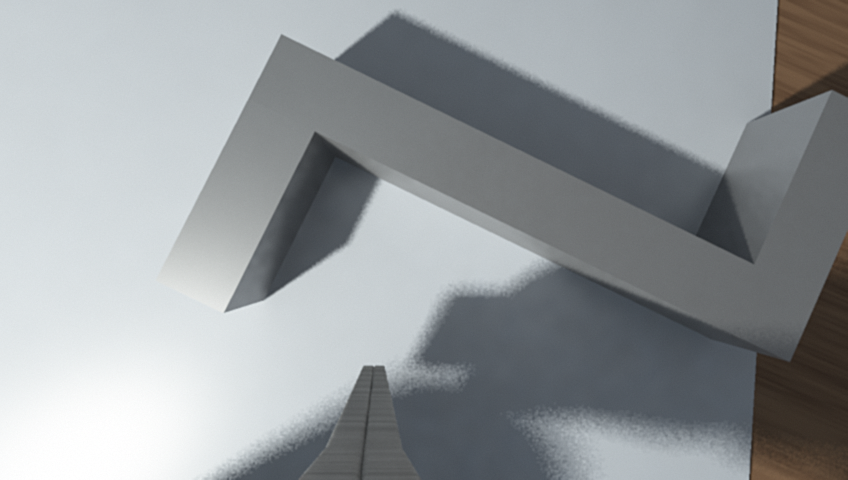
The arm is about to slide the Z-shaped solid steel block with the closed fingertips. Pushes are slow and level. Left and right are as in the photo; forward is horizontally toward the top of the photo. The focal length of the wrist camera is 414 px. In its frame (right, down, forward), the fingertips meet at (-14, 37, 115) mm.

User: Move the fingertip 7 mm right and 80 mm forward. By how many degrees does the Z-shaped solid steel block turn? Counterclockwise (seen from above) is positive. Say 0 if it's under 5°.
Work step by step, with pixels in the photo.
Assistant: The push goes from (374, 373) to (401, 88).
In the photo, it goes mostly up.
The center of mass is at (522, 204). Projected to the push's height, it's at (530, 201).
The push's line passes left of the center of mass.
Pushing up, left of the center of mass, turns it clockwise.
Answer: -13

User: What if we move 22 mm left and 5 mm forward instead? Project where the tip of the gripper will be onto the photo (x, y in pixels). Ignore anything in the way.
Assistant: (294, 355)
